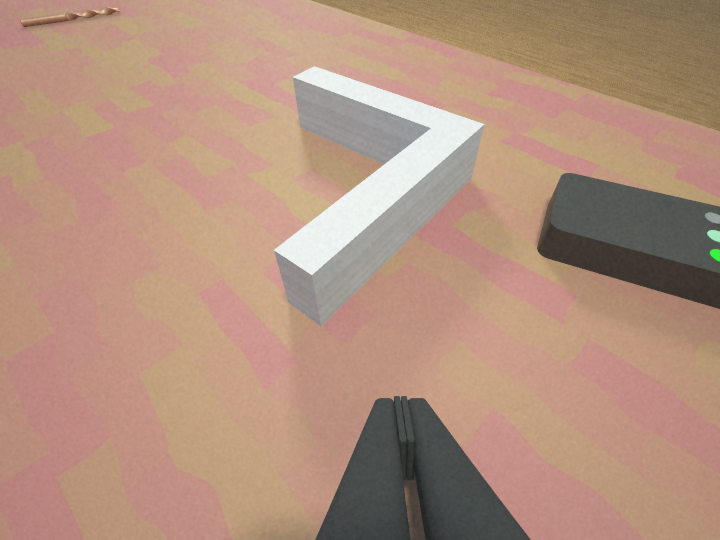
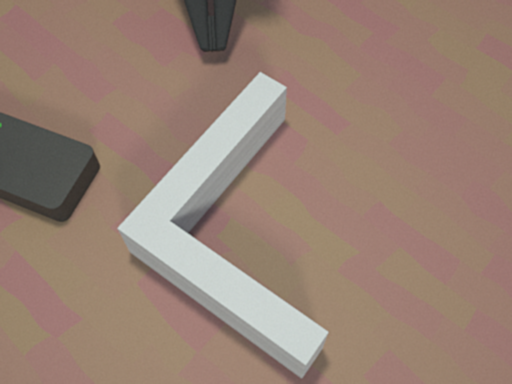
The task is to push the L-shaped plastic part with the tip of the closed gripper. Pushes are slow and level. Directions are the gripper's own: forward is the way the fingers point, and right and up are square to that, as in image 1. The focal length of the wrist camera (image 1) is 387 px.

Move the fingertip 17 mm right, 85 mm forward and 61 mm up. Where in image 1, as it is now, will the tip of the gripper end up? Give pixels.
[419, 200]

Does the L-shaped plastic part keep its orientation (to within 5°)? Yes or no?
Yes

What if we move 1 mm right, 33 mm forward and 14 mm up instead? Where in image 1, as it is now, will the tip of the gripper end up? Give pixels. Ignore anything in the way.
[396, 332]

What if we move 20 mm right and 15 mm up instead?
[466, 369]
